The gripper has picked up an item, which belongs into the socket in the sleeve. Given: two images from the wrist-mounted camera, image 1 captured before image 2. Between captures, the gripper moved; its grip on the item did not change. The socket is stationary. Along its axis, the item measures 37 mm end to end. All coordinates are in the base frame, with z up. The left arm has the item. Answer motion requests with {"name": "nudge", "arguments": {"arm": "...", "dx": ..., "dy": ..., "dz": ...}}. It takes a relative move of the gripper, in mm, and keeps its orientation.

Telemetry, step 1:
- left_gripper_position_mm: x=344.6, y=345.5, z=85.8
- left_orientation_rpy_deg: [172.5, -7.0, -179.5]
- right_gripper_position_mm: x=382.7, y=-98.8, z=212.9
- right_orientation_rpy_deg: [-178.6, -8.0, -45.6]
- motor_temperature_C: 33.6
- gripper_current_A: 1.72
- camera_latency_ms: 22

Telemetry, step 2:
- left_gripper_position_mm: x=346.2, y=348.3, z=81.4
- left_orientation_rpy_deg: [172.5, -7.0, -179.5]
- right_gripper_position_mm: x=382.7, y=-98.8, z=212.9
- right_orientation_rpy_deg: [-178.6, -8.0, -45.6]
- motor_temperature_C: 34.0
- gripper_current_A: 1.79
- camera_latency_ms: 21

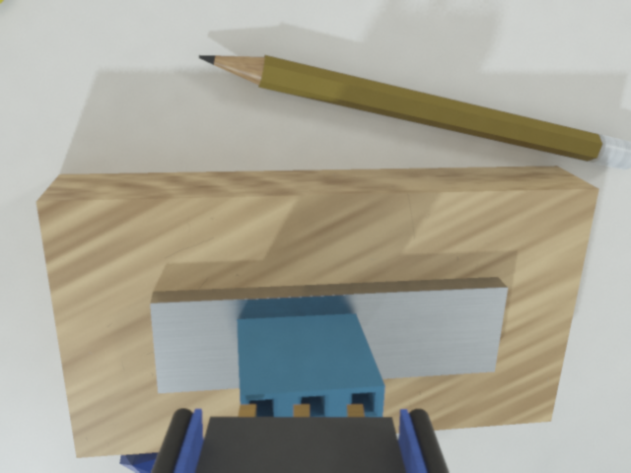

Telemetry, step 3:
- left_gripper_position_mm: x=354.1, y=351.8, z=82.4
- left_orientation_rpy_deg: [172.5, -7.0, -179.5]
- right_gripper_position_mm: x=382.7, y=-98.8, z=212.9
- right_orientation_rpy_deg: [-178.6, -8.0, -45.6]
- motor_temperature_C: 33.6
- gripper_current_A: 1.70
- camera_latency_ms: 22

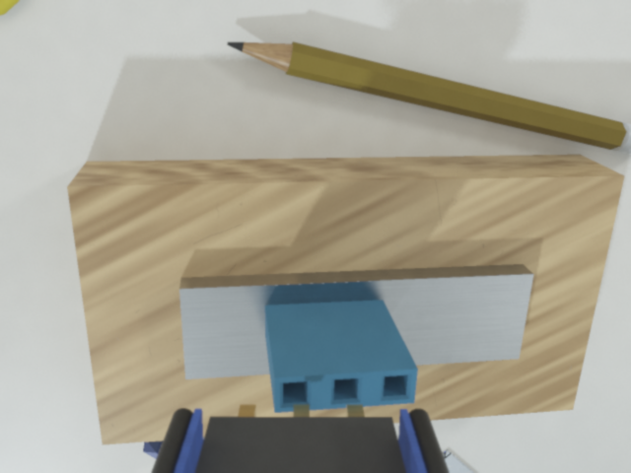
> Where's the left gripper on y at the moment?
351.8
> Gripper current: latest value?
1.70 A
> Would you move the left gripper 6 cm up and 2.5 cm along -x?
{"name": "nudge", "arguments": {"arm": "left", "dx": -25.0, "dy": 0.0, "dz": 60.0}}
